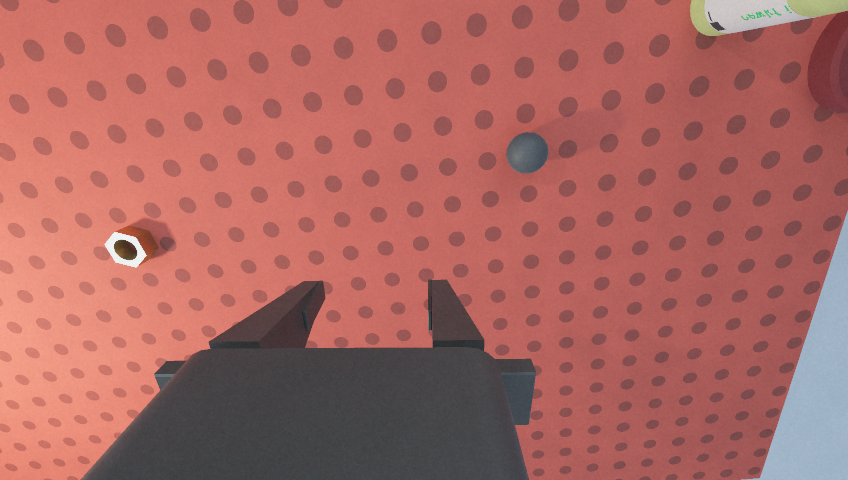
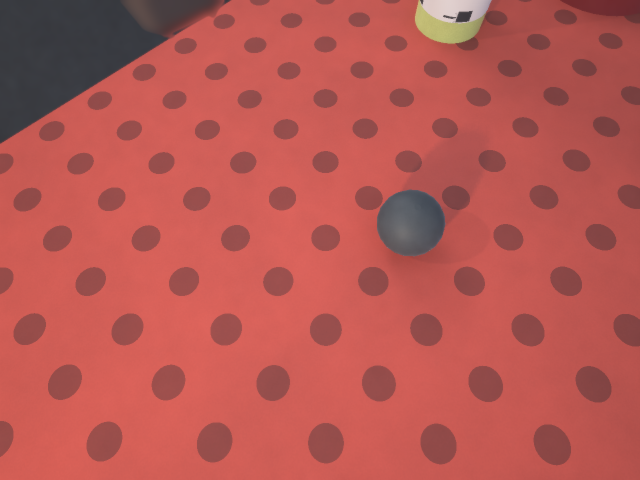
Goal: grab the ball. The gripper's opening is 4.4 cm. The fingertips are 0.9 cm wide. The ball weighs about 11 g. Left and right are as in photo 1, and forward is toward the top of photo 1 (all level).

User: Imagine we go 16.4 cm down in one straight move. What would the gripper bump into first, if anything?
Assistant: Nothing
